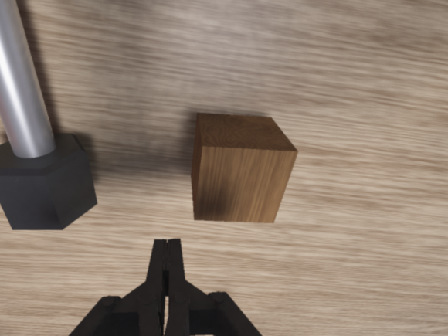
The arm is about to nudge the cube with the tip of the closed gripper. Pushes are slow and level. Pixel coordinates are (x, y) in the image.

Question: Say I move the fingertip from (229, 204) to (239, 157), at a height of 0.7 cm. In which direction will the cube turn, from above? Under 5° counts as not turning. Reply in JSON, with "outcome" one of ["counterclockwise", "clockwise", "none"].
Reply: {"outcome": "counterclockwise"}
